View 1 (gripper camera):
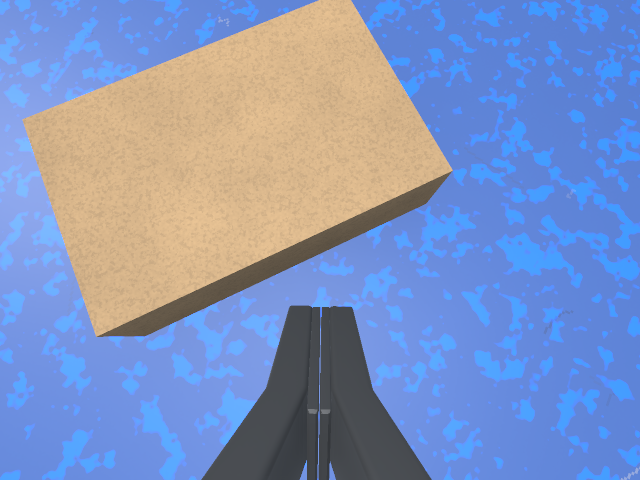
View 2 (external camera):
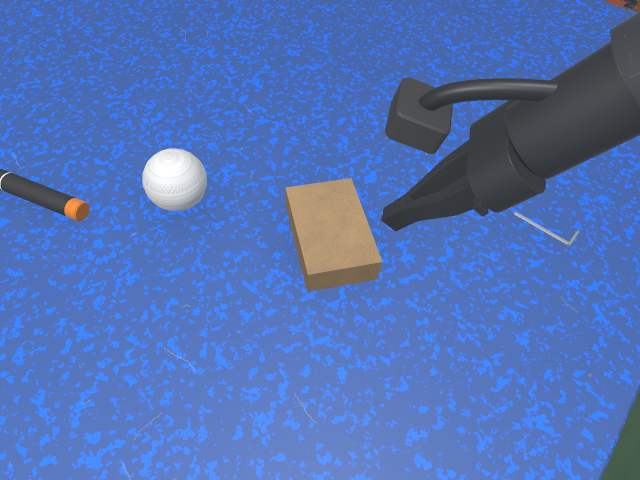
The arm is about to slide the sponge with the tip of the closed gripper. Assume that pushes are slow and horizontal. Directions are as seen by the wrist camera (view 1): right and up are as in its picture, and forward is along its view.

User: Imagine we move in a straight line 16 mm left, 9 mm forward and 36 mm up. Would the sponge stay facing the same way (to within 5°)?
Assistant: Yes.

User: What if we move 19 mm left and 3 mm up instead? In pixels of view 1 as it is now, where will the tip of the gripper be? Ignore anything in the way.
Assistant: [245, 327]
